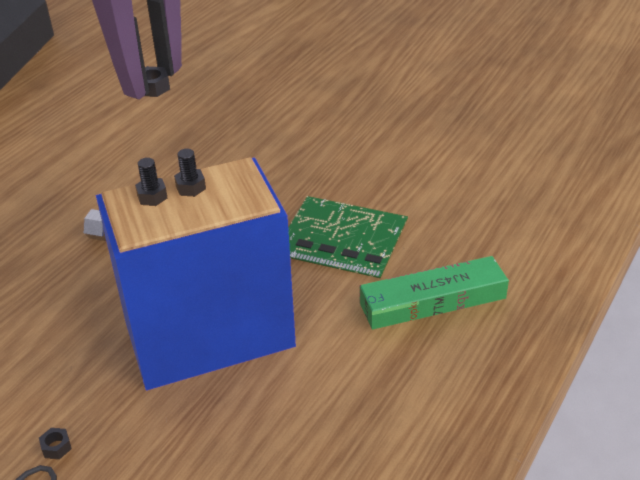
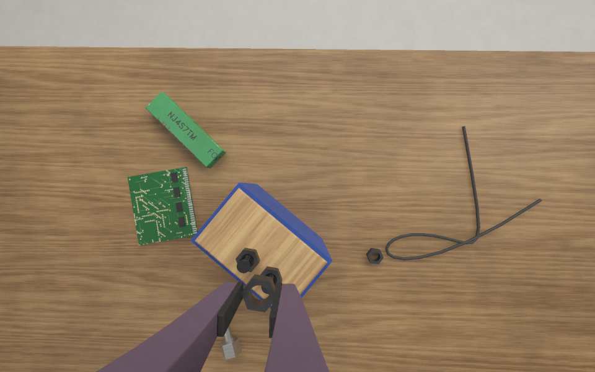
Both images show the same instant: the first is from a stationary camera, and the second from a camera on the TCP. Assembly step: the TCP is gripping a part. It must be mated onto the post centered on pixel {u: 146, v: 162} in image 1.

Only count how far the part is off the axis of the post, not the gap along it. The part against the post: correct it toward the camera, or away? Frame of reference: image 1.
away
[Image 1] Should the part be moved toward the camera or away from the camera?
away from the camera
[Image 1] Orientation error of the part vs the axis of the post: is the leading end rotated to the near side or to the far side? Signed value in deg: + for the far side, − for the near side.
0
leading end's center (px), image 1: [153, 88]
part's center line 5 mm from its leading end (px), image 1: [151, 78]
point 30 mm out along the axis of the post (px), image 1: [135, 105]
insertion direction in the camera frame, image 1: [0.03, 0.76, 0.65]
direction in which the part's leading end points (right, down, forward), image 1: [0.03, 0.76, 0.65]
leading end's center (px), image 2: [260, 289]
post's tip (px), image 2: [267, 287]
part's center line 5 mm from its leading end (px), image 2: [259, 294]
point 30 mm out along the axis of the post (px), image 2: [261, 308]
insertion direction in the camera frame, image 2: [0.02, 0.00, 1.00]
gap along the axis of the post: 42.2 mm
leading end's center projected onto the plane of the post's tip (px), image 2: [269, 265]
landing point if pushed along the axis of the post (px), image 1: [167, 171]
